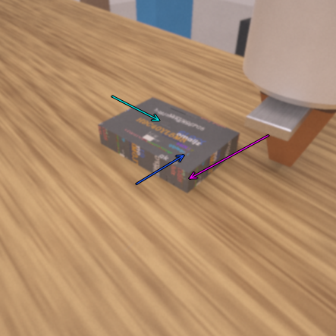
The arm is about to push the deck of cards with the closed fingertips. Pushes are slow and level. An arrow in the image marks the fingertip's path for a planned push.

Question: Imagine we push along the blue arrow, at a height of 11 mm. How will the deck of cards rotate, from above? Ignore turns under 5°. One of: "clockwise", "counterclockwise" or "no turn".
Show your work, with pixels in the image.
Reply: The push goes from (136, 183) to (183, 155).
In the image, it goes mostly right.
The center of mass is at (167, 138).
The push's line passes below the center of mass.
Pushing right, below the center of mass, turns it counterclockwise.
Answer: counterclockwise
